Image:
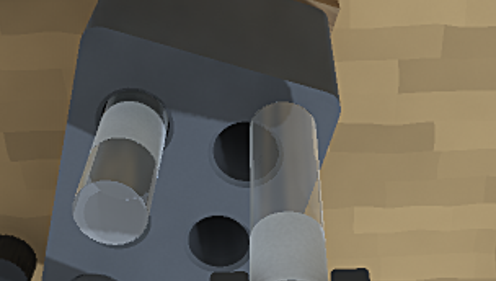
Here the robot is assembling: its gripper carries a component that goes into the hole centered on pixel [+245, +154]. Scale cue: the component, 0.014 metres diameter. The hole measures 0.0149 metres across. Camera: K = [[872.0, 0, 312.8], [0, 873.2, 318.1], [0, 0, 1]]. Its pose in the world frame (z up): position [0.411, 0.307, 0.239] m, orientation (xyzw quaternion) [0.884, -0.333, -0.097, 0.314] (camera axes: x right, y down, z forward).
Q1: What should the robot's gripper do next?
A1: Tilt the component's tail end 11.6° to the near side, pivoting on its tip. Move the component 8 mm left and 11 mm to the far side. Then guide it straight in.

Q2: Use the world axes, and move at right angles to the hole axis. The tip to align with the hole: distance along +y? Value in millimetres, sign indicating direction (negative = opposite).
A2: -3

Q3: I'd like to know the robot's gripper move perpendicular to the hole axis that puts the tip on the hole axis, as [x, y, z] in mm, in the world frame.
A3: [-13.4, -2.5, 0.0]

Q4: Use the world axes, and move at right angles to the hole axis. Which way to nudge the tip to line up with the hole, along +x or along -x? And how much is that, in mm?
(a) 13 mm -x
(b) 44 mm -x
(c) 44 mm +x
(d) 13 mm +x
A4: a

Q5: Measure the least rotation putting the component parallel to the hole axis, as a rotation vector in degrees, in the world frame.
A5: [-9, 7, 0]

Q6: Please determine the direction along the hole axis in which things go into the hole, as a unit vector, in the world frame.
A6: [0.00, 0.00, -1.00]
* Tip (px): [282, 126]
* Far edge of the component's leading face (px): [281, 150]
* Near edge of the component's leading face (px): [283, 101]
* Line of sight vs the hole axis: 27.7°
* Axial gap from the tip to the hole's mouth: 8 mm
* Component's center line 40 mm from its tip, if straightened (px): [285, 228]
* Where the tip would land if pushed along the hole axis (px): [282, 110]
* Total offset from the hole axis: 14 mm
